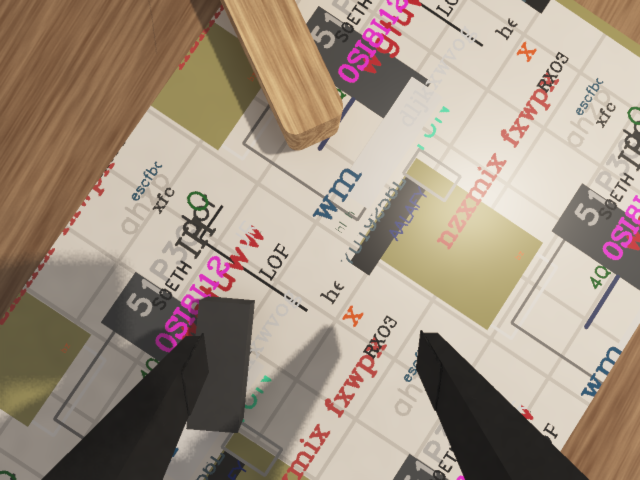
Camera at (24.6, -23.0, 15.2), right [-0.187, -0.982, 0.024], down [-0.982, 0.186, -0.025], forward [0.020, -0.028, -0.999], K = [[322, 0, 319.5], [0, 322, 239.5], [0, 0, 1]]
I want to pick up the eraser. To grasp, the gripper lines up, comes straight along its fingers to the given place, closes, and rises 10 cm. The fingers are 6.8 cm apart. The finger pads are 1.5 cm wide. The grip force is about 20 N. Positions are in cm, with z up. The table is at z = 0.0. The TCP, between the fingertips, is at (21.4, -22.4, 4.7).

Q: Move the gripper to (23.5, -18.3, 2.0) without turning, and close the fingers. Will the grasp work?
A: No

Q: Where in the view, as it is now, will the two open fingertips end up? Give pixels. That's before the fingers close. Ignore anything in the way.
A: (119, 297) and (288, 295)

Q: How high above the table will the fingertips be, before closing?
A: 2.0 cm
